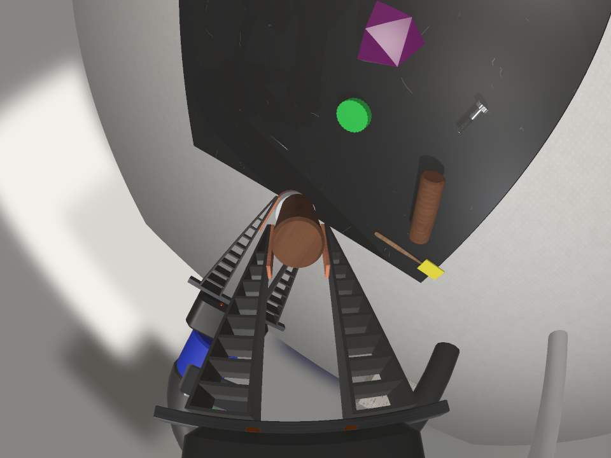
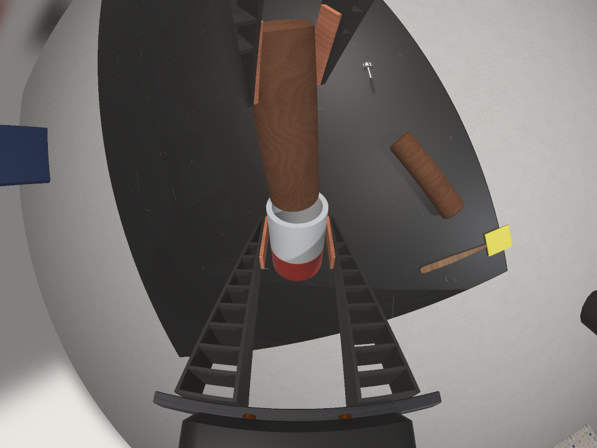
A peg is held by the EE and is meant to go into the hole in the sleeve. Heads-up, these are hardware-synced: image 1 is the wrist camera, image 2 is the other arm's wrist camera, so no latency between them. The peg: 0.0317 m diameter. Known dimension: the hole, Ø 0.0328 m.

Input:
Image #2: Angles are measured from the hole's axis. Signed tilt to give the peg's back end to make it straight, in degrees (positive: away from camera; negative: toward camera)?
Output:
+5°
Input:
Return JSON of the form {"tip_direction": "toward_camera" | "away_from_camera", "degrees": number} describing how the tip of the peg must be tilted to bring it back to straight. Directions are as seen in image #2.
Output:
{"tip_direction": "toward_camera", "degrees": 5}
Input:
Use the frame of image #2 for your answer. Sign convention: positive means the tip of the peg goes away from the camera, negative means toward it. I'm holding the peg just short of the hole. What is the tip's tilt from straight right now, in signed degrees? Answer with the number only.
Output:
5
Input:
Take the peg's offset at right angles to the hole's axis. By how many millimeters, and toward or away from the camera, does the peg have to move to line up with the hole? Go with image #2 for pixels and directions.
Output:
5.3 mm toward the camera.
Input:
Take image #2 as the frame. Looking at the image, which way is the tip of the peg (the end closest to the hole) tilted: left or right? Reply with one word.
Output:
right
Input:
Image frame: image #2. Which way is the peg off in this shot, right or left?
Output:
It's off to the left.
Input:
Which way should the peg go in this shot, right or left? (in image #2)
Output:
It should go right.
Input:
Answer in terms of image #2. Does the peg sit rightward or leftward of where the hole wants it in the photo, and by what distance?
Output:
Leftward, 1.8 mm
